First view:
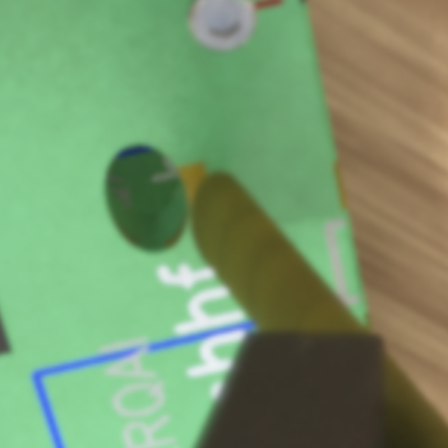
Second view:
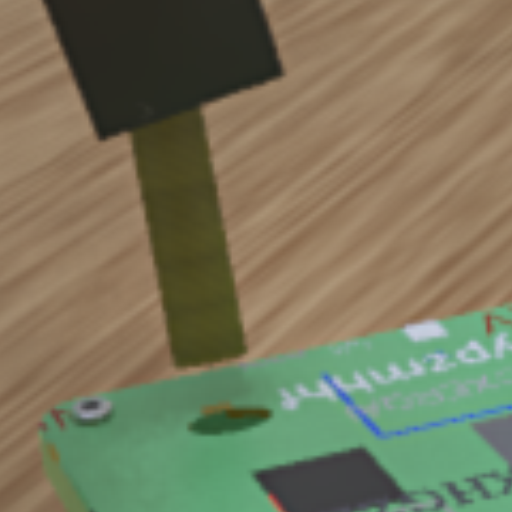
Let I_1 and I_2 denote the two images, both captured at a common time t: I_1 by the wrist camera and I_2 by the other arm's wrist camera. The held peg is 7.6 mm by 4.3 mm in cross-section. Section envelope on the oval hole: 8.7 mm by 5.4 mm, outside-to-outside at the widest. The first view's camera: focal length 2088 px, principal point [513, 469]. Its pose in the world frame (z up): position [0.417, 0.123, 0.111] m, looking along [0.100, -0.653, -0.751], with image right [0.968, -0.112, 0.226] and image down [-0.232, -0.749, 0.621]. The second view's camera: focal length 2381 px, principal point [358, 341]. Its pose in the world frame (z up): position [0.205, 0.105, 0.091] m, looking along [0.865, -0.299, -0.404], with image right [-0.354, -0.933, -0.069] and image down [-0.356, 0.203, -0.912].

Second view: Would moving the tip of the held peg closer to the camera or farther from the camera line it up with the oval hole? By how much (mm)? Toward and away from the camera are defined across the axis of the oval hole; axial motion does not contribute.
closer, 4 mm

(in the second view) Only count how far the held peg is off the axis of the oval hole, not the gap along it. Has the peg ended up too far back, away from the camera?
Yes

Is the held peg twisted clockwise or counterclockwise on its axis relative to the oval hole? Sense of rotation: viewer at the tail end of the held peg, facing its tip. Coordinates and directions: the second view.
clockwise

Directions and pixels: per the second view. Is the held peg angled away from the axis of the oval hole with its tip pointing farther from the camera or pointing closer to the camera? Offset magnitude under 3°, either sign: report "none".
closer

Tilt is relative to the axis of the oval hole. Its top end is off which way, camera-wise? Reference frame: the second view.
Away from the camera.

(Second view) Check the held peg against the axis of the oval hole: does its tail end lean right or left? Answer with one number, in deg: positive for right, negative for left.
-5

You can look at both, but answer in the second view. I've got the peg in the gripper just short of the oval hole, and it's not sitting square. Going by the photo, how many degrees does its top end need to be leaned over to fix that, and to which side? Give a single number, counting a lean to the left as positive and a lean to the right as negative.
-5°
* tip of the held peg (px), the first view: [220, 220]
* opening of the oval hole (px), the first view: [146, 199]
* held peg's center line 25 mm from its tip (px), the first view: [380, 414]
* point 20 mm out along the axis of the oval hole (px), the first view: [178, 374]
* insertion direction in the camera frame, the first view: [-0.23, -0.62, 0.75]
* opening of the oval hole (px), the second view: [231, 420]
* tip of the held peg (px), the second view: [211, 360]
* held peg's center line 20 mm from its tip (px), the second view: [173, 164]
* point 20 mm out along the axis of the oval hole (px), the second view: [212, 233]
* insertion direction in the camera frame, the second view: [0.07, 0.91, 0.40]
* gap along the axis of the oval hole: 5 mm
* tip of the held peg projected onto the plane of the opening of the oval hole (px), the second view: [215, 403]
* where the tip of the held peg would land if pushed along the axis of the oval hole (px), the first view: [212, 182]

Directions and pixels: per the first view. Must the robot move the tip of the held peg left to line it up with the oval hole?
yes

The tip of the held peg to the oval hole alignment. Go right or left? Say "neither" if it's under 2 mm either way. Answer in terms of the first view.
left
